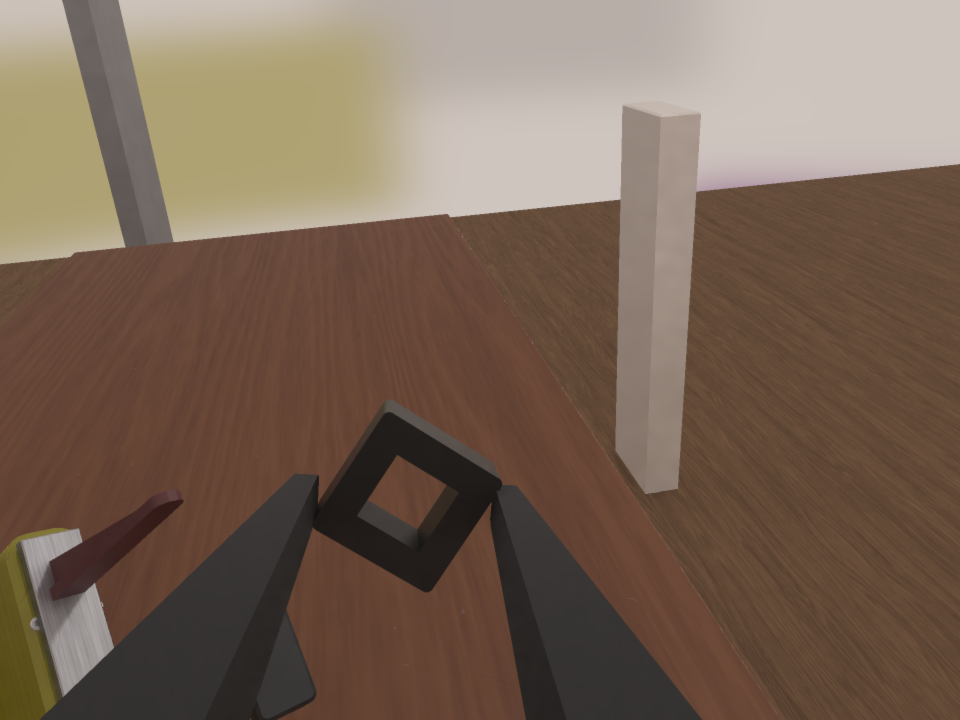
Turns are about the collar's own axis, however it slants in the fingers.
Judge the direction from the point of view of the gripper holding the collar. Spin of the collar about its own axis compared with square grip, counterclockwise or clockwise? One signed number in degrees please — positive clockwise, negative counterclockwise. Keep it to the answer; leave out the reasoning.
+29
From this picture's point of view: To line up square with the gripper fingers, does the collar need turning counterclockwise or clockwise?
Counterclockwise
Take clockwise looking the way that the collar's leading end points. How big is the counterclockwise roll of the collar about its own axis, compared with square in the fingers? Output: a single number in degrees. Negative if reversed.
-29
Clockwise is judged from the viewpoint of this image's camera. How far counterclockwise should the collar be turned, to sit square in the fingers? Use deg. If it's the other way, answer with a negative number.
+29
